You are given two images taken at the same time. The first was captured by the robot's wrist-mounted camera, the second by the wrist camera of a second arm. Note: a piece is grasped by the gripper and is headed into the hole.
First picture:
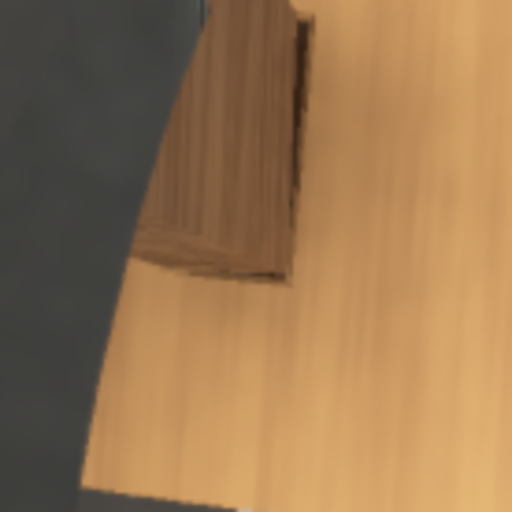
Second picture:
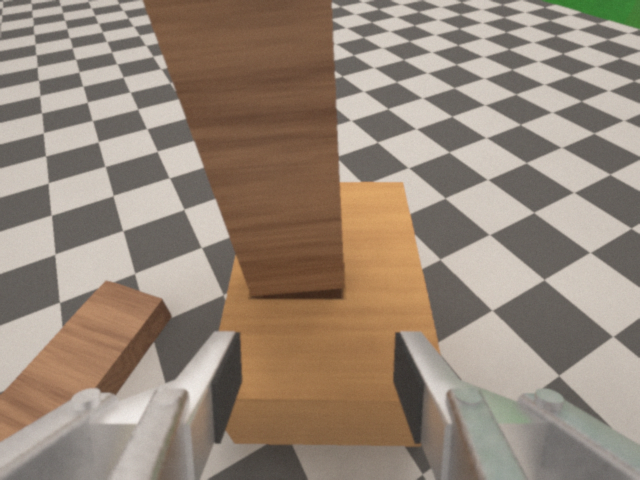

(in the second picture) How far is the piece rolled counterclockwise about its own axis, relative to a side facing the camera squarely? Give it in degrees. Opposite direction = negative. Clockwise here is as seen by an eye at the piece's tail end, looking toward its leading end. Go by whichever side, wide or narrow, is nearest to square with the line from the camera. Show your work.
Across its leading end, its midline runs from [255, 280] to [340, 272]
Square to the camera, that would run from [255, 285] to [339, 268]
So it's rolled about 8° clockwise
=> -8

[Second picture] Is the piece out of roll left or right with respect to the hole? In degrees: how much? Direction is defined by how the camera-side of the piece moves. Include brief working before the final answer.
Across its leading end, its midline runs from [255, 280] to [340, 272]
Matched to the hole, that would run from [255, 277] to [340, 275]
So it's rolled about 4° right
=> right, 4°

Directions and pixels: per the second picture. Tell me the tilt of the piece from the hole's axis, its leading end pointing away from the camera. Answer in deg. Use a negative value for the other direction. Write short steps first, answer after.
Leading end at [297, 276]
50 mm back along its center line: [278, 178]
If it were straight, that would be at [288, 178]
The difference has a component of 1.5 px away from the camera
At about 2.0 px/mm, that's 1.5 / 2.0 = 0.8 mm
Its tail end leans asin(0.8 / 50) = 1° that way, so its leading end points towards the camera
=> -1

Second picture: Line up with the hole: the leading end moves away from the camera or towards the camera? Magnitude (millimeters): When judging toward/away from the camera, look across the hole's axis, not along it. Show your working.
Leading end at [297, 276], hole at [298, 280]
Gap along the axis ≈ 2.5 mm
Pushed straight in, it lands at [298, 280]
Its miss has a component of 0.1 px towards the camera
Scale that way ≈ 1.95 px/mm
Offset = 0.1 / 1.95 = 0.1 mm
=> away, 0.1 mm

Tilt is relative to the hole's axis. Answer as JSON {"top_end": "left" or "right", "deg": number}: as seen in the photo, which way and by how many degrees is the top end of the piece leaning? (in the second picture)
{"top_end": "left", "deg": 3}

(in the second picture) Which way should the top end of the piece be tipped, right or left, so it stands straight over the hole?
It should be tipped right.
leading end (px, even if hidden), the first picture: [233, 141]
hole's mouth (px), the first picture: [236, 142]
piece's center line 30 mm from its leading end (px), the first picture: [193, 107]
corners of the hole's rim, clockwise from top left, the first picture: [191, 8], [308, 19], [284, 279], [165, 265]
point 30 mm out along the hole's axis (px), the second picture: [293, 229]
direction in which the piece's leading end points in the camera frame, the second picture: [0.08, 0.68, 0.73]
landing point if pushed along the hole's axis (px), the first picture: [236, 142]

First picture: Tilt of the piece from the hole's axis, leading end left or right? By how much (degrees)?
left, 1°
